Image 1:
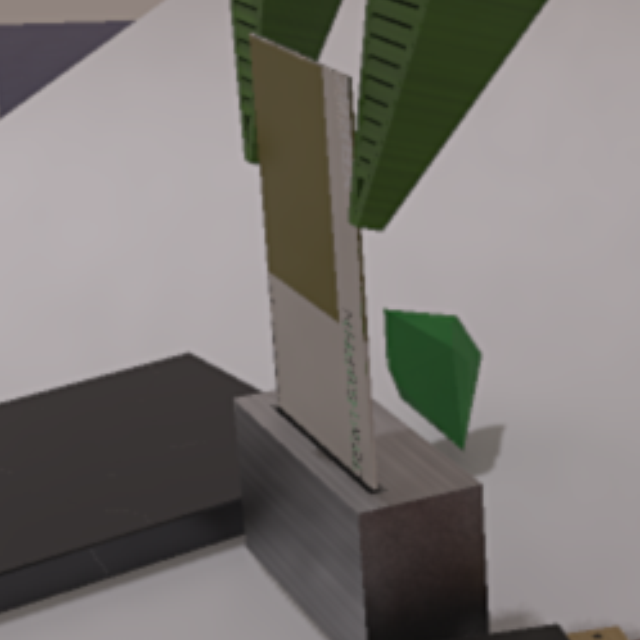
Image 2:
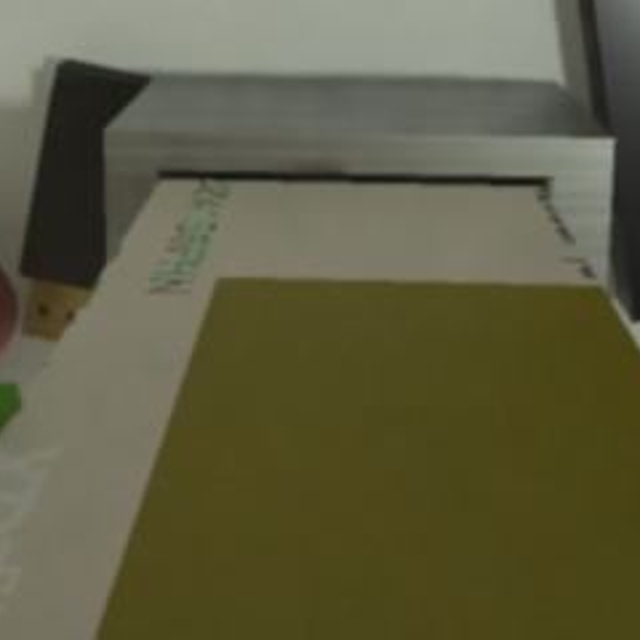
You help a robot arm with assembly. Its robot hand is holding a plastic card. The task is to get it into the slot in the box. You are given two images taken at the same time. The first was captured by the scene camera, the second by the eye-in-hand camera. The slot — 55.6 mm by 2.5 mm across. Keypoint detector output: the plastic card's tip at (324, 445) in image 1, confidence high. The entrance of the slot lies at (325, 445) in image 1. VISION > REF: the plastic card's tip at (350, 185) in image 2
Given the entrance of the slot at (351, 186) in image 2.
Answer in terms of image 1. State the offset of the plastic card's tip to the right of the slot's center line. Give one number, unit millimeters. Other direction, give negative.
0.0
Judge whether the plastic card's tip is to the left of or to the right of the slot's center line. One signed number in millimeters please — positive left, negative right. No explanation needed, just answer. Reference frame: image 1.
0.0
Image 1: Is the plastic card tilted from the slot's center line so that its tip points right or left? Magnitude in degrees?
0°
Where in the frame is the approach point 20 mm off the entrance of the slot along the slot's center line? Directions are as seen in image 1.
(318, 358)
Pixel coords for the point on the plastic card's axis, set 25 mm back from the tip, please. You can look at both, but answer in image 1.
(317, 335)
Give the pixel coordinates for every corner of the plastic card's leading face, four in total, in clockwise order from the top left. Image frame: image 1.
(279, 407), (283, 406), (375, 487), (371, 488)
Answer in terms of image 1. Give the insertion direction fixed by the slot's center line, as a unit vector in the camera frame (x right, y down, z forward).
[0.07, 0.96, 0.26]
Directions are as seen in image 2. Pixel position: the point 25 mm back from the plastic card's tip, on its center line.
(349, 257)
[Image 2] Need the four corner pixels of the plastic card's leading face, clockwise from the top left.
(171, 179), (531, 186), (531, 192), (171, 185)
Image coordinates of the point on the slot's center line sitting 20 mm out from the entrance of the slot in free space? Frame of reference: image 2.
(351, 240)
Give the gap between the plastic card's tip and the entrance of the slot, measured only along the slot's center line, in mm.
0.2 mm
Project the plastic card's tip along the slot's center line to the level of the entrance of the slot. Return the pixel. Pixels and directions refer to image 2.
(350, 185)
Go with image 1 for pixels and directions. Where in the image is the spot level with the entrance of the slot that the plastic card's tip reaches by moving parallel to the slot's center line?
(324, 445)
